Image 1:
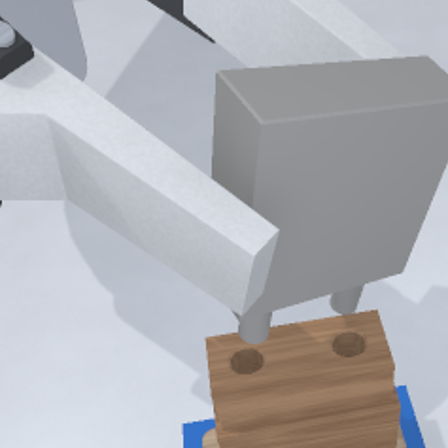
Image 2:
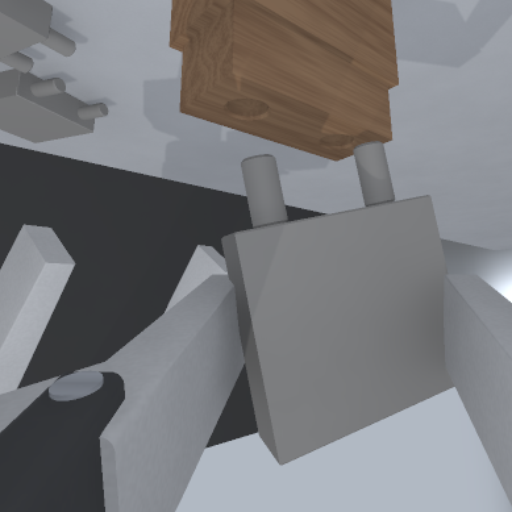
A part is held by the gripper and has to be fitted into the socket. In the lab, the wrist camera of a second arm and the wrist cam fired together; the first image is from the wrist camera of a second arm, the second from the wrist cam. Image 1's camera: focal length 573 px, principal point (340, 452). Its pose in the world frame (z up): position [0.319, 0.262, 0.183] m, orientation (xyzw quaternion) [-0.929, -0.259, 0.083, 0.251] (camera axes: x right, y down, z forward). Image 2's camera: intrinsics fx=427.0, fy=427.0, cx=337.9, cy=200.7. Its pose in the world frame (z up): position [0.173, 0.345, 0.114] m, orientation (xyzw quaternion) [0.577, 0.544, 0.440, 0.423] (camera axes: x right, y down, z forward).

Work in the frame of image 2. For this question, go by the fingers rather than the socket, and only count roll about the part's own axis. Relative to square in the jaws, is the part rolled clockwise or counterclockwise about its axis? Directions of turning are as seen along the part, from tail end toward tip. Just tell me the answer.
Clockwise
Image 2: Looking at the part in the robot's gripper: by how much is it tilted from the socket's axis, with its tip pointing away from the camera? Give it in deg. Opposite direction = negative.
-10.9
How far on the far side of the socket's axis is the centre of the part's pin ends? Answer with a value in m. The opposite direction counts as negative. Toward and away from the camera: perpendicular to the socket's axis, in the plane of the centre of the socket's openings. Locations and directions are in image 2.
-0.0019
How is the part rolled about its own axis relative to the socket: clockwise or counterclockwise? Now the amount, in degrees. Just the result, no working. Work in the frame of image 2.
22.4° counterclockwise
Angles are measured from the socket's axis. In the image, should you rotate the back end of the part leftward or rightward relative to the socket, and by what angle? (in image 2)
Leftward, 9.8°
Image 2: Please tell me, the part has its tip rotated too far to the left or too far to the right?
Too far to the left.
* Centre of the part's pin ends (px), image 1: (299, 319)
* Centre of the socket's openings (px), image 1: (298, 351)
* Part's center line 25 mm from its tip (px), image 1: (320, 233)
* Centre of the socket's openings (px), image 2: (296, 127)
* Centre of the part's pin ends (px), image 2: (315, 150)
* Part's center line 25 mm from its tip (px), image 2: (340, 267)
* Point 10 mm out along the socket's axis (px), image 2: (297, 170)
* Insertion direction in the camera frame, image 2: [-0.05, -0.97, 0.26]
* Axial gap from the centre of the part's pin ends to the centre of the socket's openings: 0.0063 m
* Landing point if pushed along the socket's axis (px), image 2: (314, 123)
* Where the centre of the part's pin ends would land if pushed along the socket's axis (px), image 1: (301, 337)
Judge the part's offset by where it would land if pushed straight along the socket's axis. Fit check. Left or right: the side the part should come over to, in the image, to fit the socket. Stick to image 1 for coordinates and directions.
Left
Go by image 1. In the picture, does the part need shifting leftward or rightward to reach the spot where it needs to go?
It needs shifting leftward.
